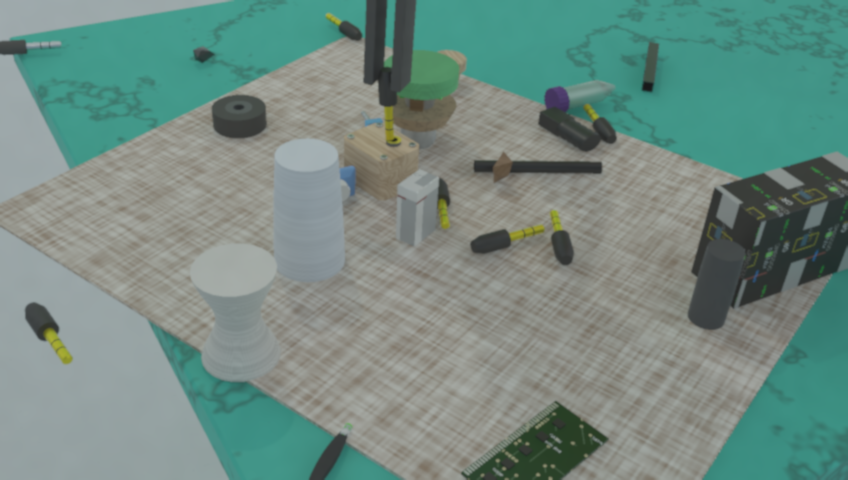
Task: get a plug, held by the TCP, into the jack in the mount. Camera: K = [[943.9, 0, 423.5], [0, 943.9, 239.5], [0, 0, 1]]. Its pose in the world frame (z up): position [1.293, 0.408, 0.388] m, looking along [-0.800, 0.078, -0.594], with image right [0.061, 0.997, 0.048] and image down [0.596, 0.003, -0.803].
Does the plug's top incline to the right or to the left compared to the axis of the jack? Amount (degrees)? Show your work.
Tip at (389, 139)
50 mm back along its center line: (386, 77)
If it were straight, that would be at (391, 76)
The difference has a component of 4.8 px to the left
At about 1.44 px/mm, that's 4.8 / 1.44 = 3.3 mm
Its top leans asin(3.3 / 50) = 4° that way, so its tip points to the right
Answer: 4 deg left
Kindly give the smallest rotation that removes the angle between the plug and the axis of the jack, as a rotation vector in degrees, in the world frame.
[-4, 0, 0]
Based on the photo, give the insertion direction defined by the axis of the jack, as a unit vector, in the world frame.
[0.00, 0.00, -1.00]
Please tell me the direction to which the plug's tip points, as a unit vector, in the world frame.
[0.00, 0.07, -1.00]
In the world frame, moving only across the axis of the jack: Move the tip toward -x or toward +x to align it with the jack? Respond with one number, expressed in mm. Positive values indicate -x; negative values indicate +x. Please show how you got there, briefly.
Move to the right ≈ 2.6 mm, along [0.05, 1.00, 0.00]
Move further from the camera ≈ 0.7 mm, along [-1.00, 0.05, 0.00]
x: 2.6 × 0.05 + 0.7 × -1.0 = -0.6 mm
Answer: 0.6
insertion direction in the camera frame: [-0.05, 0.80, 0.59]
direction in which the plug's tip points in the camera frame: [0.02, 0.80, 0.60]
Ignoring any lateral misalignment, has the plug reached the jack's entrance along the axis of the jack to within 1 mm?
yes
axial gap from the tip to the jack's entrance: 0.7 mm
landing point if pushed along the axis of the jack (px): (389, 139)
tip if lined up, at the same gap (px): (393, 138)
